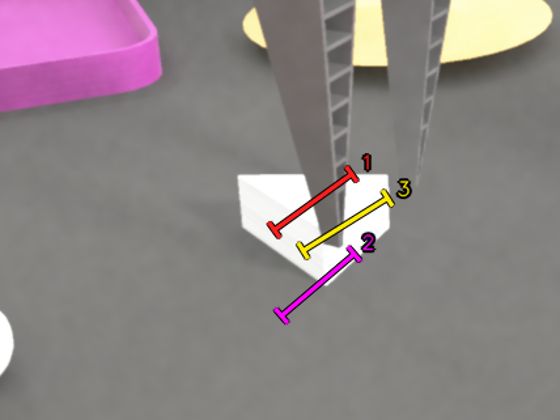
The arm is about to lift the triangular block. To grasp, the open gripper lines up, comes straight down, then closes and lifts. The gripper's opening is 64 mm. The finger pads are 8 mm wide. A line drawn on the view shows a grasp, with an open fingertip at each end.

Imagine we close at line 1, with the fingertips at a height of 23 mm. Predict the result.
It's held firmly, and lifts cleanly.
